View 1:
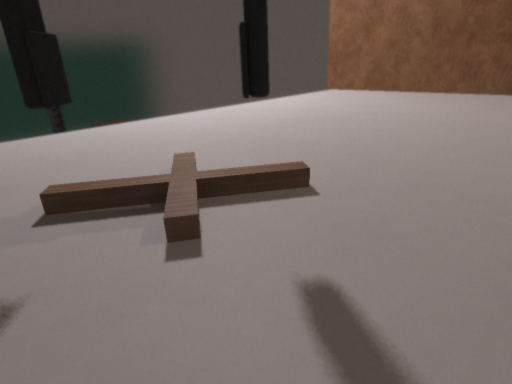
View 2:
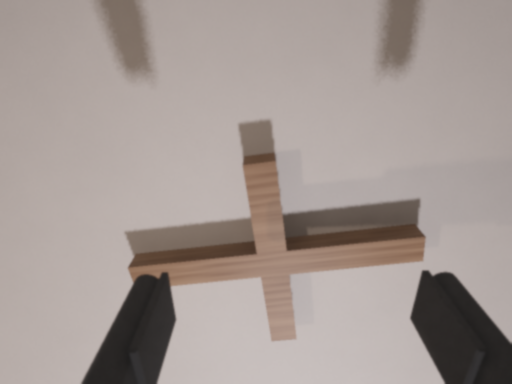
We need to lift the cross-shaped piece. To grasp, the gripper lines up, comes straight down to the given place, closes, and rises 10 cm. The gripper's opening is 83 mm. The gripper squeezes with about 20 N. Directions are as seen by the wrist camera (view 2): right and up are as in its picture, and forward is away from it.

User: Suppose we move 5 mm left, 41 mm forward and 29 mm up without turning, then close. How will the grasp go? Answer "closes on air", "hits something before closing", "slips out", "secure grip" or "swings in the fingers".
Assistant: secure grip

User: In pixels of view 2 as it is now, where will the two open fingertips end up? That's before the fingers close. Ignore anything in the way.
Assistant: [184, 208] and [360, 205]

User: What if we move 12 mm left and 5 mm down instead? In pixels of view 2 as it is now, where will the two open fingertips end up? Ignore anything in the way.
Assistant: [138, 310] and [379, 309]

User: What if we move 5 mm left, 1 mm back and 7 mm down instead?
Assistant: [158, 317] and [402, 316]
